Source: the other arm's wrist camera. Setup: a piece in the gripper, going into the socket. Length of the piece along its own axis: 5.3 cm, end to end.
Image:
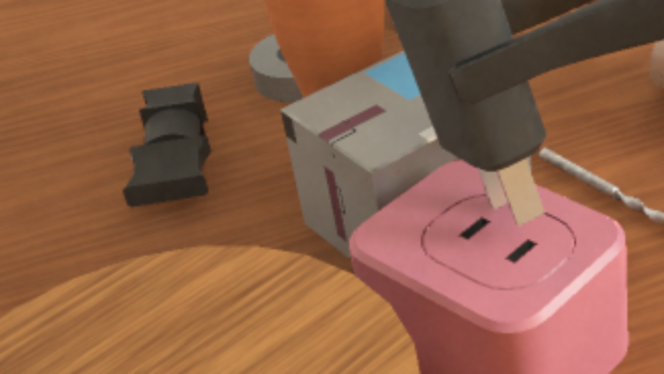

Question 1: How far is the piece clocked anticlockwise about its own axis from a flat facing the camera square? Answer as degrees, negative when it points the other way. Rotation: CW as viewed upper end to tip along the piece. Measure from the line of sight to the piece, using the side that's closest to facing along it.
17
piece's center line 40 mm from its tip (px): (454, 37)
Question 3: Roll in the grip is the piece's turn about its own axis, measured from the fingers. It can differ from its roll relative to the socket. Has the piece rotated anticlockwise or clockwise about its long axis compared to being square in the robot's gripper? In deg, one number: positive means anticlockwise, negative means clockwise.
5
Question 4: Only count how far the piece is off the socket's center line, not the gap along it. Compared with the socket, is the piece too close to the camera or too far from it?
Too far
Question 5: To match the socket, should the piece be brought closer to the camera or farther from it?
Closer
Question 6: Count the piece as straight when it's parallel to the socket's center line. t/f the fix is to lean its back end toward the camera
true
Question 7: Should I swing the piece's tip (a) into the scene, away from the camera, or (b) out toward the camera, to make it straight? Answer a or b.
a
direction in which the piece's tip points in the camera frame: [0.31, 0.89, 0.35]
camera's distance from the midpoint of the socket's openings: 24.8 cm
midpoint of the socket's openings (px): (497, 239)
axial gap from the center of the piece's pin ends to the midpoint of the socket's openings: 2.5 mm
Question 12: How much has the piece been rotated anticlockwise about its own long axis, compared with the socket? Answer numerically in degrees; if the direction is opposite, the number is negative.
-22
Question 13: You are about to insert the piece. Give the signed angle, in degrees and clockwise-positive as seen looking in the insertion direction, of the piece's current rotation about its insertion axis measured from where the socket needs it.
+22°
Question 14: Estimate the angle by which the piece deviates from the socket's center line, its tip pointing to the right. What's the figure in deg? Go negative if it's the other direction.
14
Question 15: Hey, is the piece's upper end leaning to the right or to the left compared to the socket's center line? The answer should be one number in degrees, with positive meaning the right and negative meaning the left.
-14
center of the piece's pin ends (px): (518, 211)
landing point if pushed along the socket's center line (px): (518, 221)
